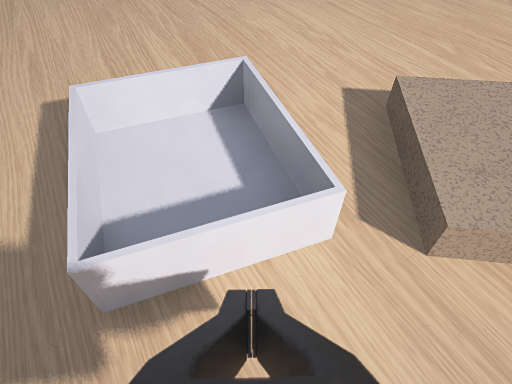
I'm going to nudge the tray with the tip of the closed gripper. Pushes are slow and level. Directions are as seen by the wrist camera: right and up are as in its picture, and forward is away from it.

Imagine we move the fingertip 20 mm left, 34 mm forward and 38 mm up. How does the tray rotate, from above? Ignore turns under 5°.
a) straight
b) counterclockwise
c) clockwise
a

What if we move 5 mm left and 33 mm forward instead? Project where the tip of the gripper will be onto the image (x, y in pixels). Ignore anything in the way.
(243, 287)

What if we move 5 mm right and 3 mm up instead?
(264, 304)

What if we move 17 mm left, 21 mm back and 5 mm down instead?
(202, 347)

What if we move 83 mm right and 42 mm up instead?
(451, 208)
